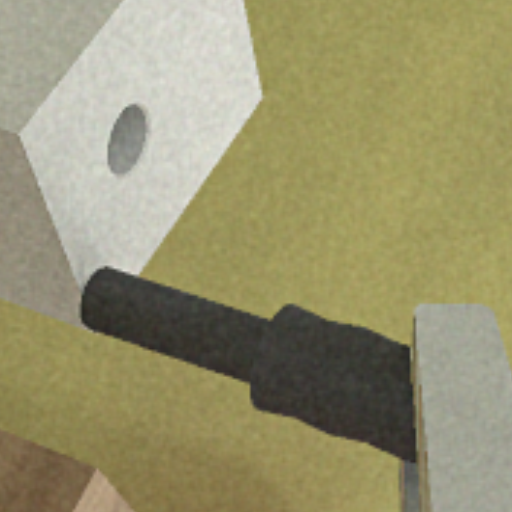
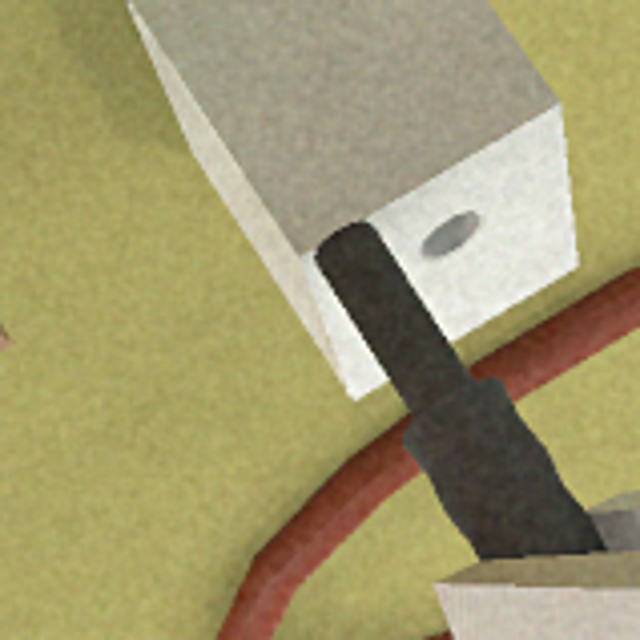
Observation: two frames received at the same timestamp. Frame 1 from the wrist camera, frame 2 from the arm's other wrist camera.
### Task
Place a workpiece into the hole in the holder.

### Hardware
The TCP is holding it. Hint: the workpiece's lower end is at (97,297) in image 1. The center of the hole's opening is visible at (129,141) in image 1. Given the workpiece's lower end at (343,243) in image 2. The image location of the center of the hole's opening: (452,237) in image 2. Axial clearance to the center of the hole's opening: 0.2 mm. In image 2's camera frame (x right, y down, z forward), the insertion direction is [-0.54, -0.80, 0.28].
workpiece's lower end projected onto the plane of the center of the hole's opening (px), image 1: (94,296)
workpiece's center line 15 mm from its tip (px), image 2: (448,406)
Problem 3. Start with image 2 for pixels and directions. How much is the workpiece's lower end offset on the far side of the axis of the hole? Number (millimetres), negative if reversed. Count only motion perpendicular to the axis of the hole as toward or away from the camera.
-10
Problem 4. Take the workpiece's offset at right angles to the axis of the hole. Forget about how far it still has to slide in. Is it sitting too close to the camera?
Yes
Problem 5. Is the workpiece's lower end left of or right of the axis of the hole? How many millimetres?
7 mm left
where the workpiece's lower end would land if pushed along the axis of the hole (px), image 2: (342,240)
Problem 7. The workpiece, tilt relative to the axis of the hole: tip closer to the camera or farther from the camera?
closer
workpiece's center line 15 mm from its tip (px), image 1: (268,354)
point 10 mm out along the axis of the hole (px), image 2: (520,336)
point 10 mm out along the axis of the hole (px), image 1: (244,179)
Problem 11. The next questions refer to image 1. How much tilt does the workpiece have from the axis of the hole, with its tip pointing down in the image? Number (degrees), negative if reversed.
1
